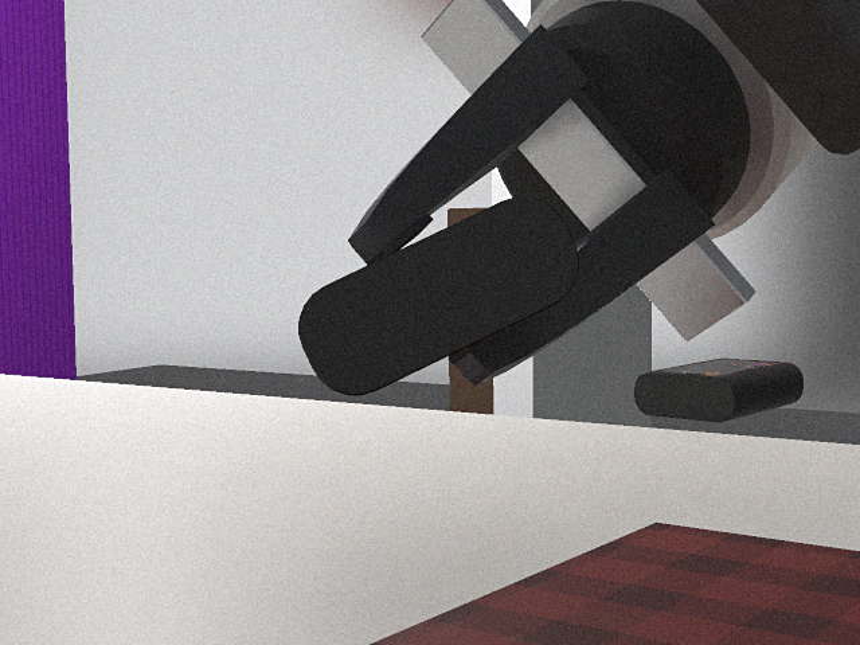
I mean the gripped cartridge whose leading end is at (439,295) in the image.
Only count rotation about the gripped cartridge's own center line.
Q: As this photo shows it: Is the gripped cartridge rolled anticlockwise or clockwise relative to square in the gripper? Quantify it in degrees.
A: Clockwise, 16 degrees
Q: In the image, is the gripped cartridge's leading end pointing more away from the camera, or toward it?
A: Toward
